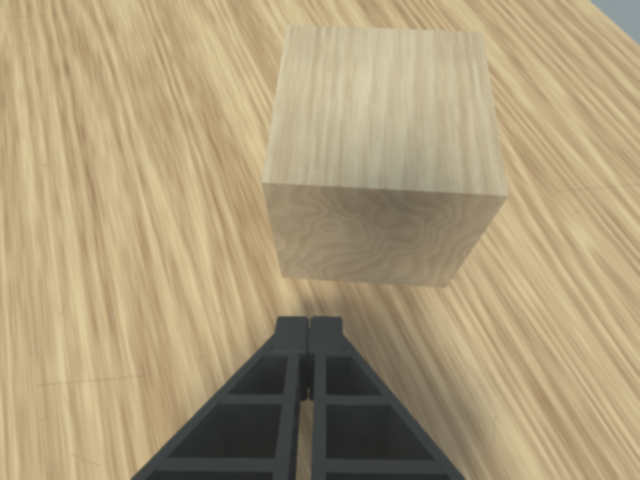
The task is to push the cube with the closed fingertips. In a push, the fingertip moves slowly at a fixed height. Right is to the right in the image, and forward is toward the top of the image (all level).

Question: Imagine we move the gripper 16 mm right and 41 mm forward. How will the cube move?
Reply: It slides along with almost no turn.

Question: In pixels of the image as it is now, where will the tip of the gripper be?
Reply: (355, 223)

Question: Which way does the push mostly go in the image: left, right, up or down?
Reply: up

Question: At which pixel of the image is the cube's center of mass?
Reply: (372, 166)
